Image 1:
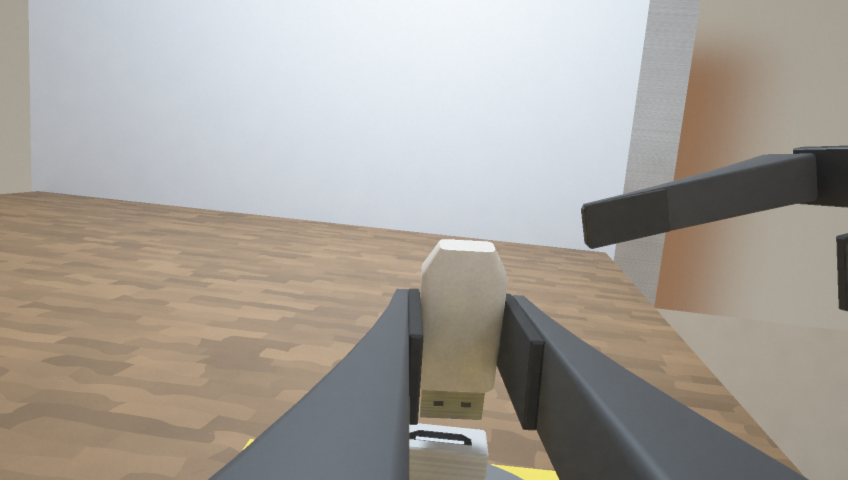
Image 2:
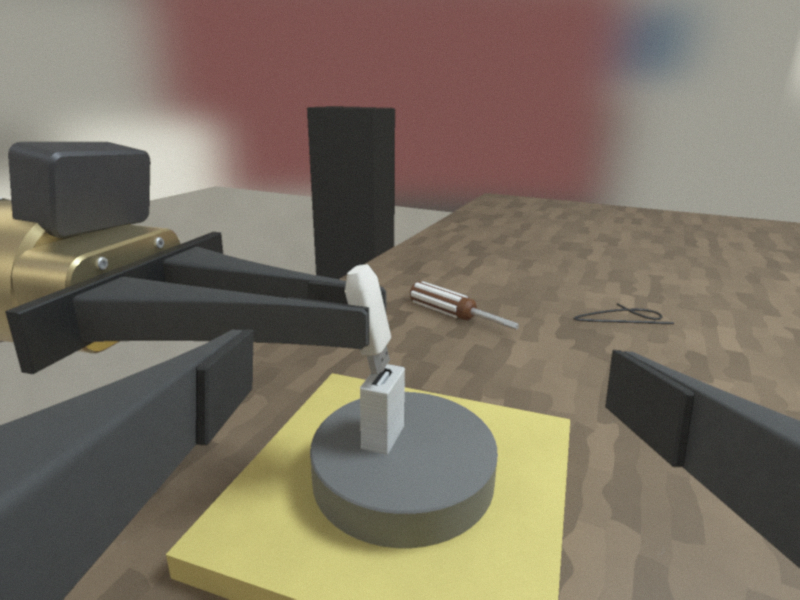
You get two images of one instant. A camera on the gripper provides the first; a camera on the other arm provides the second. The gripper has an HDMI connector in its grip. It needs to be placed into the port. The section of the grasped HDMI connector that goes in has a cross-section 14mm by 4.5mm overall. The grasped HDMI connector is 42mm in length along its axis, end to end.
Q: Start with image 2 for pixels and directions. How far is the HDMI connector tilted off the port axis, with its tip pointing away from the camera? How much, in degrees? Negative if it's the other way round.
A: -5

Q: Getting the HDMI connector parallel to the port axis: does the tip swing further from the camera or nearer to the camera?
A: Further

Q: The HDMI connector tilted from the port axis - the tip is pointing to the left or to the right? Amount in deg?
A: Right, 12 degrees

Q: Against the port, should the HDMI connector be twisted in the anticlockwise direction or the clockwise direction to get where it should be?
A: clockwise

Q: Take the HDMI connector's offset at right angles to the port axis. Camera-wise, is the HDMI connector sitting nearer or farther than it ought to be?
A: nearer
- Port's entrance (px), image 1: [440, 437]
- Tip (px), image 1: [450, 413]
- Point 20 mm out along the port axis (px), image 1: [448, 354]
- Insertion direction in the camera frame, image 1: [-0.09, 0.98, 0.16]
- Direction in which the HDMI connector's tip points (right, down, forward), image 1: [-0.07, 0.92, 0.38]
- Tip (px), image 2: [381, 366]
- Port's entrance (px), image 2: [383, 376]
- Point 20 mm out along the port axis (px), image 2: [382, 333]
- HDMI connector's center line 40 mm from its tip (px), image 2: [359, 274]
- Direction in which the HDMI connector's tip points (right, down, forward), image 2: [0.21, 0.93, 0.29]
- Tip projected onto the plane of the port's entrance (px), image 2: [381, 379]
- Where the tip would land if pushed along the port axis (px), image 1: [447, 437]
